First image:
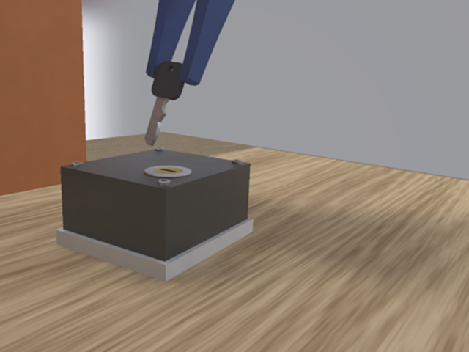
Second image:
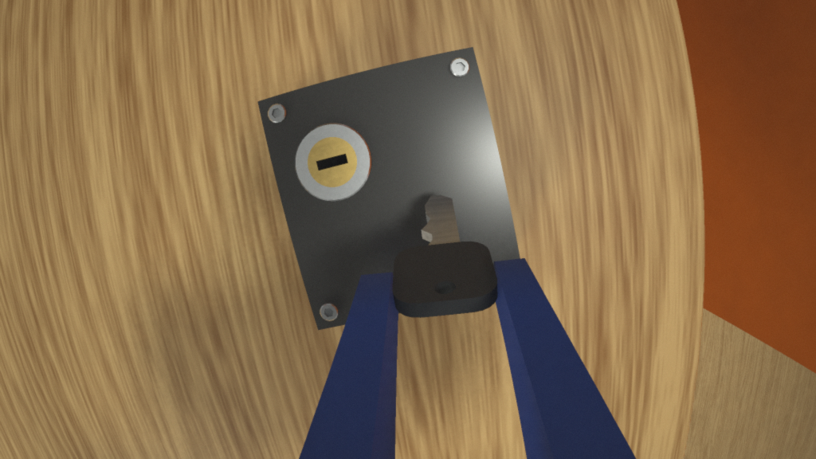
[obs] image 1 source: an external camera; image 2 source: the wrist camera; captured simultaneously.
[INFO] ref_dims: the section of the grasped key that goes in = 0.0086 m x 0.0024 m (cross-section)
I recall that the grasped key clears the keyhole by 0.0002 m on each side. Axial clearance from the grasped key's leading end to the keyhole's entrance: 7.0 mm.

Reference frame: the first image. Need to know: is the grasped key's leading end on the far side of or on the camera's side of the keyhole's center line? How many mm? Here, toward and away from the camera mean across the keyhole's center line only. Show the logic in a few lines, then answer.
Tip at (149, 145), keyhole at (168, 170)
Gap along the axis ≈ 7.0 mm
Pushed straight in, it lands at (149, 158)
Its miss has a component of 12.0 px away from the camera
Scale that way ≈ 0.4 px/mm
Offset = 12.0 / 0.4 = 30.0 mm
So: far side, 30.0 mm
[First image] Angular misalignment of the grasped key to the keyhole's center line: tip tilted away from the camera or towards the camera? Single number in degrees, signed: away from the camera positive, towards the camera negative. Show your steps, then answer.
If it were straight, the grasped key would be seen about 81° from end-on
It's seen about 92° from end-on
Its tail end leans 92 - 81 = 11° away from the camera, so its tip points towards the camera
So: -11
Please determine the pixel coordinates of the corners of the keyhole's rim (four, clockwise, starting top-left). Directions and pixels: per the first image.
(158, 169), (162, 168), (177, 171), (173, 172)
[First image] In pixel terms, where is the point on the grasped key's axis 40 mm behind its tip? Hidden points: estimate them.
(171, 74)
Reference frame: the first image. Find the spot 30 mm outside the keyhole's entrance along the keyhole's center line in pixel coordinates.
(168, 107)
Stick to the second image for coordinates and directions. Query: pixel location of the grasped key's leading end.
(435, 199)
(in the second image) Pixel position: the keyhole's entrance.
(332, 162)
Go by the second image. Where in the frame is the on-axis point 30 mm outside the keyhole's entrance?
(308, 163)
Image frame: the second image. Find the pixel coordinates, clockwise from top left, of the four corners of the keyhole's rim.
(316, 161), (345, 153), (348, 163), (318, 170)
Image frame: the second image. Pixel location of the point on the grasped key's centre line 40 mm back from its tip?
(445, 287)
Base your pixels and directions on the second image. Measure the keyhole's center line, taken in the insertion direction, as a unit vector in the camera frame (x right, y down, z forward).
[0.01, -0.16, 0.99]
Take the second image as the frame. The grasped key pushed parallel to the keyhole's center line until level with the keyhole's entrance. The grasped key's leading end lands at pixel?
(434, 197)
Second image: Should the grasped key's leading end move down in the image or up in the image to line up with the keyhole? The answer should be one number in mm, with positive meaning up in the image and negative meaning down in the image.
10.3
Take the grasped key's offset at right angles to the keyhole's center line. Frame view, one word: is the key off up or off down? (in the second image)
down
